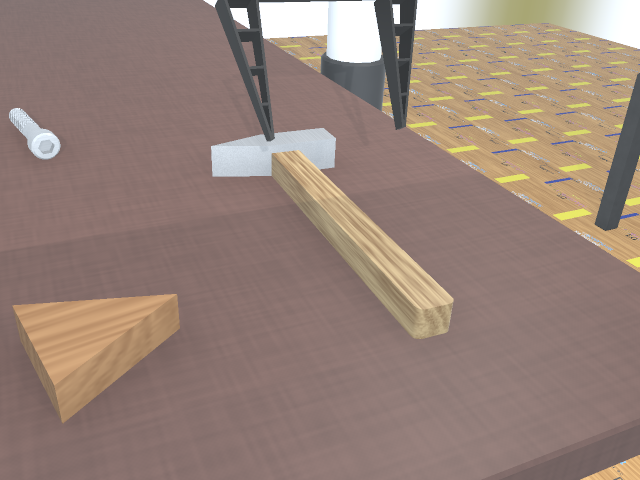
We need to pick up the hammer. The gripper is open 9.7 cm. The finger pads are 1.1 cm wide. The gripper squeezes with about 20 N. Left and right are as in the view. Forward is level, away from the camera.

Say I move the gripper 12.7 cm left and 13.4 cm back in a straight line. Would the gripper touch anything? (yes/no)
no
